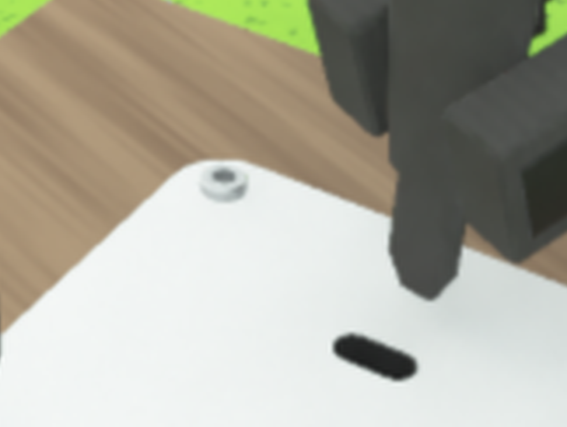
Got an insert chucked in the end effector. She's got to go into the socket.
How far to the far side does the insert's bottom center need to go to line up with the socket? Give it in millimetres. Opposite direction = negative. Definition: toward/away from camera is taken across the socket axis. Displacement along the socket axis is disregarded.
-8.5

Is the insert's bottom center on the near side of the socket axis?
No

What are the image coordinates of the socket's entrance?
[375, 356]

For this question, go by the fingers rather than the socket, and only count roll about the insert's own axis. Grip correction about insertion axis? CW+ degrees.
+15.8°

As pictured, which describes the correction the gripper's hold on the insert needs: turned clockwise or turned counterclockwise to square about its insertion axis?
It needs to be turned clockwise.

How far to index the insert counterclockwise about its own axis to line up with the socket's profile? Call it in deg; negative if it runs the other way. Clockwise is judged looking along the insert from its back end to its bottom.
12.6

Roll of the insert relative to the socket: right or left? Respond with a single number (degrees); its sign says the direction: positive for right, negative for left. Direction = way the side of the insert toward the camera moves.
-12.6

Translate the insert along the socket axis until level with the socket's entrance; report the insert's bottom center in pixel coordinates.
[415, 306]

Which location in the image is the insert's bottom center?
[418, 288]

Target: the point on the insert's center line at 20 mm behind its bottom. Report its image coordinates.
[442, 124]

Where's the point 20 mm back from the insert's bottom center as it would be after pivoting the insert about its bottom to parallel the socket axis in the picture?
[442, 124]

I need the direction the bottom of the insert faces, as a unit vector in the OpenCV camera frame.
[-0.09, 0.82, 0.56]

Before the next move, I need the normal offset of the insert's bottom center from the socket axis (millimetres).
9.1
